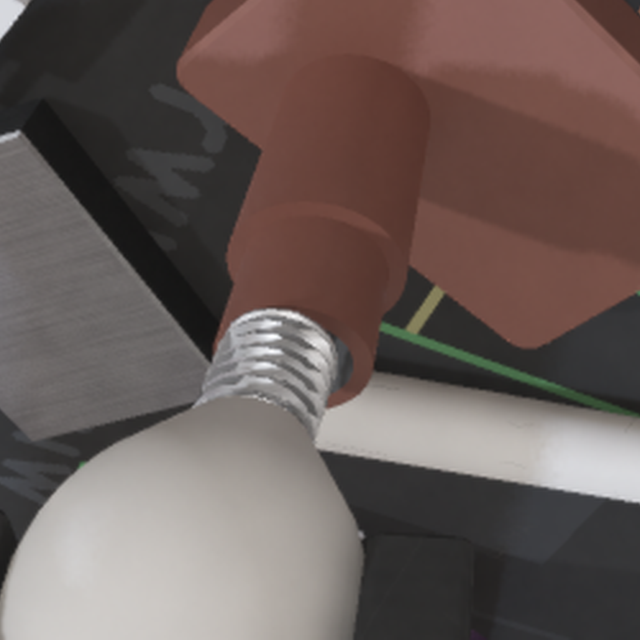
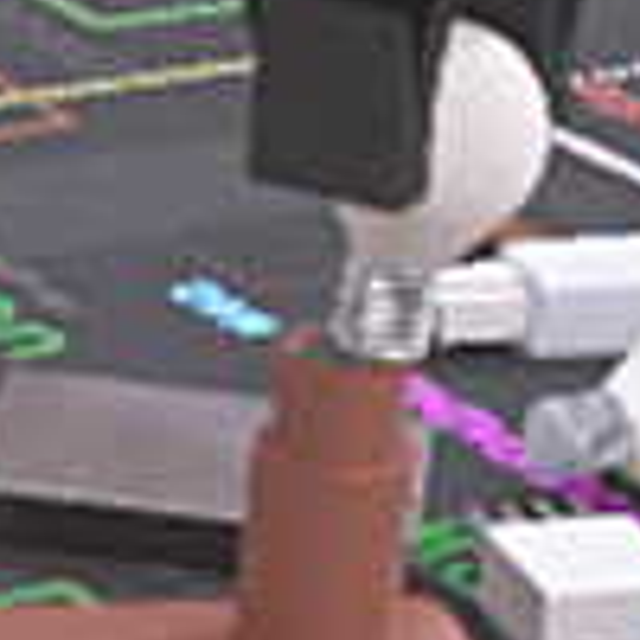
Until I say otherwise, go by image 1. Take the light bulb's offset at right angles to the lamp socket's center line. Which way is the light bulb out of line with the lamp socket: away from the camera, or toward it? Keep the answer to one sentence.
It is out of line toward the camera.
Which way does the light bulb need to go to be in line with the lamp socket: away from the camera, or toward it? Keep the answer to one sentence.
It needs to go away from the camera.
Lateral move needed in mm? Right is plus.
1.5 mm
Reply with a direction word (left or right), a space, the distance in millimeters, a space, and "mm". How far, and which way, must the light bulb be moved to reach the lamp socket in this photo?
right 1.5 mm
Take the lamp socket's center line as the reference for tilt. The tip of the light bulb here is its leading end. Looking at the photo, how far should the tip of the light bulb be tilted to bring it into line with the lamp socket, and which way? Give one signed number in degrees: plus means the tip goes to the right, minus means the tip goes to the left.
-3°
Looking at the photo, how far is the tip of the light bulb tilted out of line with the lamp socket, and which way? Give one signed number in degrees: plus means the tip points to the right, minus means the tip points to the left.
3°
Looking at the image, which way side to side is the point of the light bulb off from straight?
Right
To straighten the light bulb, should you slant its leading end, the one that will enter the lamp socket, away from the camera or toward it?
toward
